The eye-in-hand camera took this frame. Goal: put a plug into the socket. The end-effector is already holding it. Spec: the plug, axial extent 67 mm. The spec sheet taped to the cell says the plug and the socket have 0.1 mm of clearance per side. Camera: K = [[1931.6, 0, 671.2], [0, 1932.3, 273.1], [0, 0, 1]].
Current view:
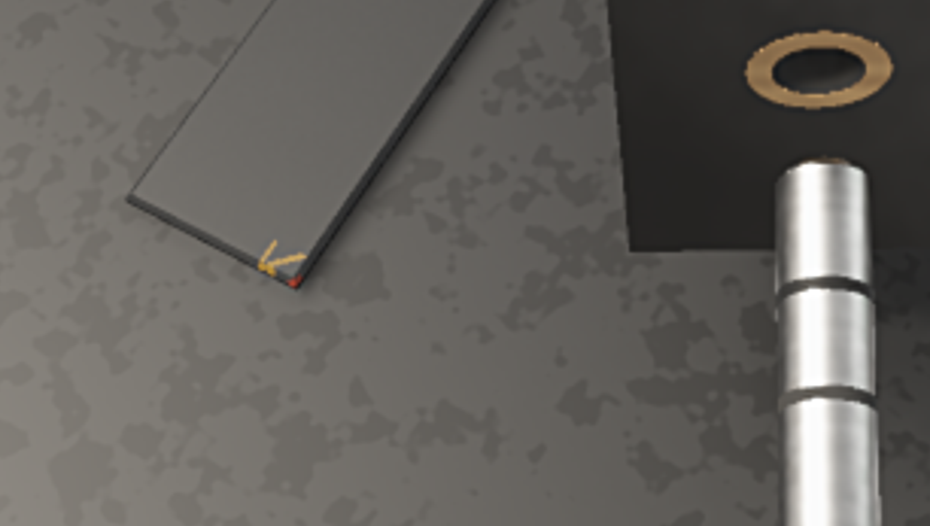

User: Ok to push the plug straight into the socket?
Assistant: Yes. It's lined up and straight, so slide it straight in.
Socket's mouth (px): [818, 70]
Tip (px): [823, 172]
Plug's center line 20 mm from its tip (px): [827, 453]
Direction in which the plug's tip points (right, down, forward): [0.02, -0.92, 0.40]
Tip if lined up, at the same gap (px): [823, 172]
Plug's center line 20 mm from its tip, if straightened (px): [835, 451]
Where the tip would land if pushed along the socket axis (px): [818, 71]
